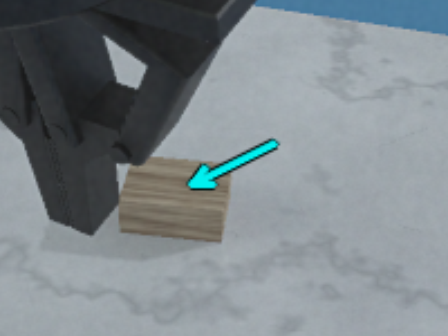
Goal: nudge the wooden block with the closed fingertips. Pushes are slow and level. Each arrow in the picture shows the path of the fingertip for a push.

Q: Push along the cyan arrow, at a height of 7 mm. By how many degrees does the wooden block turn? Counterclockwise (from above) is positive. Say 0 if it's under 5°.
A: -22
